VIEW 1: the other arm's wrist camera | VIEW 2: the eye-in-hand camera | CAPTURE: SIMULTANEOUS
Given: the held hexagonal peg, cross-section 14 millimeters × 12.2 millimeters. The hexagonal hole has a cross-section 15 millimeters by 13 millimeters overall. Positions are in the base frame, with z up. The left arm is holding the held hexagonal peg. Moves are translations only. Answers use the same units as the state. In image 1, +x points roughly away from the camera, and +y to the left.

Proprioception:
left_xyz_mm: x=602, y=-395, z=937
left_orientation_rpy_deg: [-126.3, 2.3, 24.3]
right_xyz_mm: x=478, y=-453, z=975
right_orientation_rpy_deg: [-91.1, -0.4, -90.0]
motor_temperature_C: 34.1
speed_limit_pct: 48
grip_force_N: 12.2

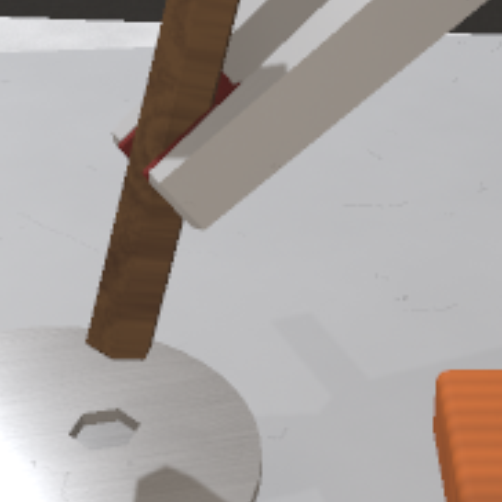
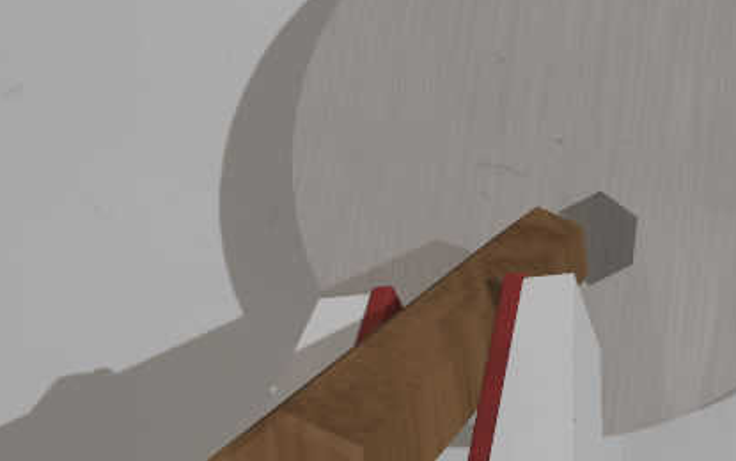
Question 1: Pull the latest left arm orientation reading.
[-126.3, 2.3, 24.3]
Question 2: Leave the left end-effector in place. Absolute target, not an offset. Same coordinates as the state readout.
x=602, y=-395, z=937
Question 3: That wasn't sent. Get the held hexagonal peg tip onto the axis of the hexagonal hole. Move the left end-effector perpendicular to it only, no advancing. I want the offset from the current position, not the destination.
x=0, y=4, z=0
